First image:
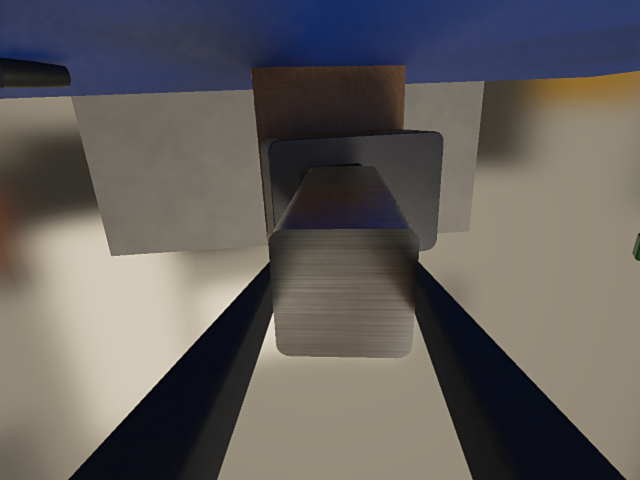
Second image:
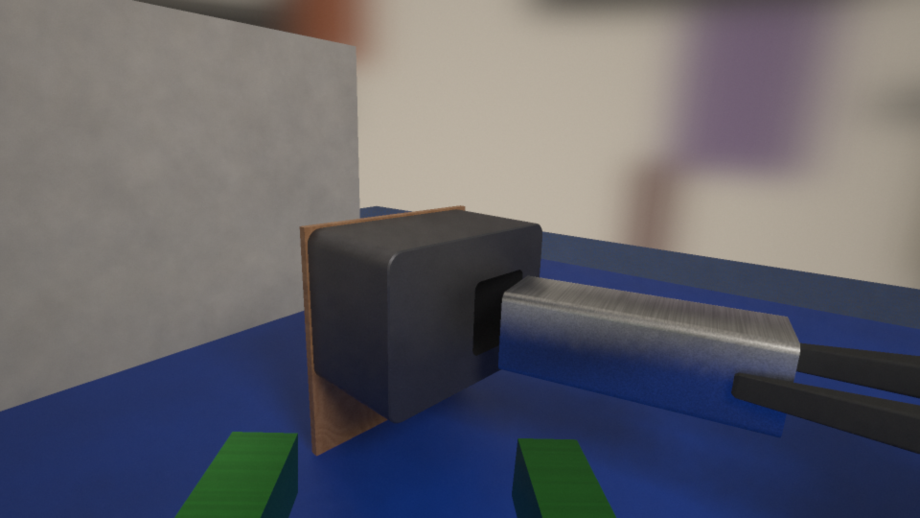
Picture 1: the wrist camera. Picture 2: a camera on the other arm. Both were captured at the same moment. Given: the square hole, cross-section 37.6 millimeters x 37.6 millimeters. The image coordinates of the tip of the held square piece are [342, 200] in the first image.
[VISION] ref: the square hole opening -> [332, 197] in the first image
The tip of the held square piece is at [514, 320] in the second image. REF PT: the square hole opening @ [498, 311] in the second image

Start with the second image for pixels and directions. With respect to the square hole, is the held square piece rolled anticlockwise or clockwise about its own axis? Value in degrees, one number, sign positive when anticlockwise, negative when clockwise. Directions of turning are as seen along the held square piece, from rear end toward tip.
-0.9
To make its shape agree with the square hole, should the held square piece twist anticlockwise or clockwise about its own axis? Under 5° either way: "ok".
ok
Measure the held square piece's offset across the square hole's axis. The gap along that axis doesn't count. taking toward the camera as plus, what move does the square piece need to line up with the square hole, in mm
-2.0 mm
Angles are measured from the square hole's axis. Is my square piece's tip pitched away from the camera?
No.
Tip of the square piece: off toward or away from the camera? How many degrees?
Toward, 15.0°
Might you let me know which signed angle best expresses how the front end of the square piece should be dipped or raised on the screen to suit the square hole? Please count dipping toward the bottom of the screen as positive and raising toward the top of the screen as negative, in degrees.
-7.2°
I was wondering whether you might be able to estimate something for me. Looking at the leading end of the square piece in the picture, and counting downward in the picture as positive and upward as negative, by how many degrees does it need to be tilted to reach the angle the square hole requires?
-7.2°
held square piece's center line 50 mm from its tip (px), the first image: [342, 227]
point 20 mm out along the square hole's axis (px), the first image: [342, 205]
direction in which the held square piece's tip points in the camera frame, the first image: [0.06, -0.33, 0.94]
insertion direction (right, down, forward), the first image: [-0.23, -0.31, 0.92]
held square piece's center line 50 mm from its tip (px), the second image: [622, 342]
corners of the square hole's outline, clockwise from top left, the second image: [475, 283], [523, 268], [518, 336], [472, 358]
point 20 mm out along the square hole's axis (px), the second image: [532, 322]
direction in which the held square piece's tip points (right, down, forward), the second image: [-0.90, -0.14, 0.41]
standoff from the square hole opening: 11.7 mm
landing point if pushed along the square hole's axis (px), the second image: [495, 314]
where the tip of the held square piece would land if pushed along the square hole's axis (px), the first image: [337, 196]
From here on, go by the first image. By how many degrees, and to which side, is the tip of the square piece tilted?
16.6° to the right
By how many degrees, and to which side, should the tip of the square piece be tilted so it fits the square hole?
16.6° to the left
